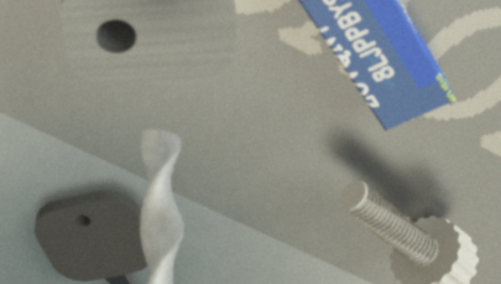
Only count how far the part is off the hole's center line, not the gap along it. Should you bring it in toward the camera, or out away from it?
In toward the camera

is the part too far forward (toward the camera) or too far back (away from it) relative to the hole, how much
too far back, 3.9 mm

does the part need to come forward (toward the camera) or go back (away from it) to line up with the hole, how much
forward, 3.9 mm

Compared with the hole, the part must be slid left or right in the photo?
Left

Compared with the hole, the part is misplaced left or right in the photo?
Right

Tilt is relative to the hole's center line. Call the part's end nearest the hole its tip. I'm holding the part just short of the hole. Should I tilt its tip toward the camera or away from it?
Away from the camera.

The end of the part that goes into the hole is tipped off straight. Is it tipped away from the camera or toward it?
toward
